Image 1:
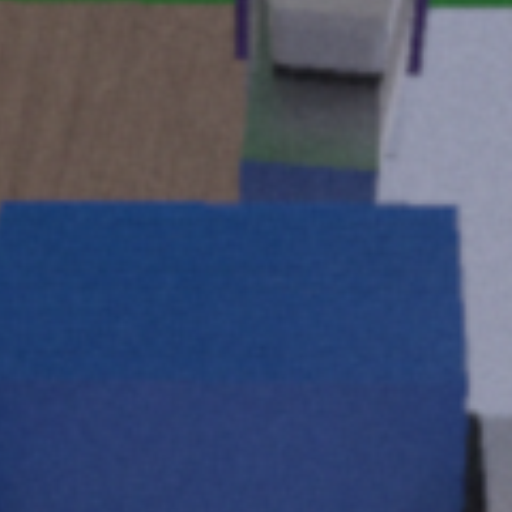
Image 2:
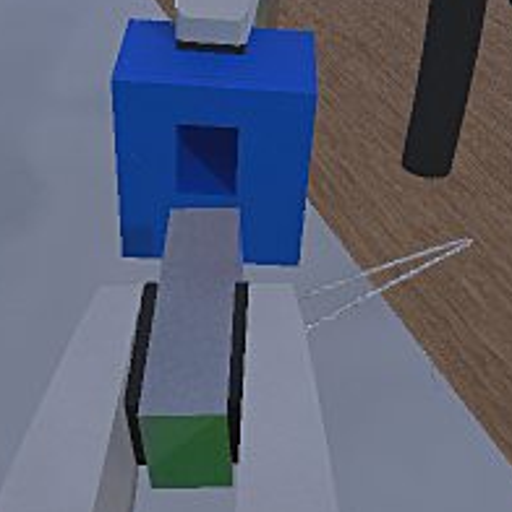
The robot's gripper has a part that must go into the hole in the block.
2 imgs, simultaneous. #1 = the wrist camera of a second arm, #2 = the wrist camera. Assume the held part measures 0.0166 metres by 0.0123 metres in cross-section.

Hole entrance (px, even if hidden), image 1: (289, 372)
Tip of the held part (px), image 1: (307, 209)
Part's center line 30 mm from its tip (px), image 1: (316, 89)
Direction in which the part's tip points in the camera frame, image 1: [0.02, 0.68, -0.73]
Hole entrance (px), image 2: (207, 161)
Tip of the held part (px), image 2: (208, 244)
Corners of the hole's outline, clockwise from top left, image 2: (176, 124), (238, 128), (235, 196), (176, 192)
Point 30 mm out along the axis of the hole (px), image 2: (196, 250)
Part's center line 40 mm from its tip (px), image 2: (191, 408)
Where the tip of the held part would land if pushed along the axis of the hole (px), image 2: (217, 159)
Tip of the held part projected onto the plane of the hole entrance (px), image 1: (295, 357)

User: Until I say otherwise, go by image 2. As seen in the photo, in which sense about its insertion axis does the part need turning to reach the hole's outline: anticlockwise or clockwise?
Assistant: clockwise

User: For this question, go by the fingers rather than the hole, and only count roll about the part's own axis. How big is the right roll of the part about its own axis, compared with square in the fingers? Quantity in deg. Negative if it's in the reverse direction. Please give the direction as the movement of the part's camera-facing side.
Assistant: 0.0

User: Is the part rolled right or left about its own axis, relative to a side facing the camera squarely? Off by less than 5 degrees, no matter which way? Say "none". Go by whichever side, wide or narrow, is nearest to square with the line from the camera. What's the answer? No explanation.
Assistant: Left

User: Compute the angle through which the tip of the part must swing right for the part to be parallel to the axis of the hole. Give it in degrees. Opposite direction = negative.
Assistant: 0.0
